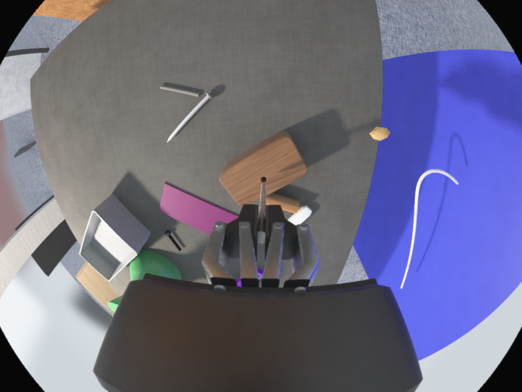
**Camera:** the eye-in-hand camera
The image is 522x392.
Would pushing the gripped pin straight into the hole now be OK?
Not yet. Swing the gripped pin's tail end 2° toward the camera, pivoting on its tip. Move the gripped pin 2 mm away from the camera. Then slide it straight in.

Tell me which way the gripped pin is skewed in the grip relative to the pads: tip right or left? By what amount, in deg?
right, 1°
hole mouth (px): (263, 179)
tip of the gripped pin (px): (264, 181)
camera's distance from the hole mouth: 18.9 cm
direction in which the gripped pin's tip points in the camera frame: [0.04, -0.52, 0.85]

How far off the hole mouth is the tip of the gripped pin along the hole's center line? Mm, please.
Hard to tell at this size: probably 0 to 19 mm. A closer look would help.
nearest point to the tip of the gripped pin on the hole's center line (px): (263, 183)
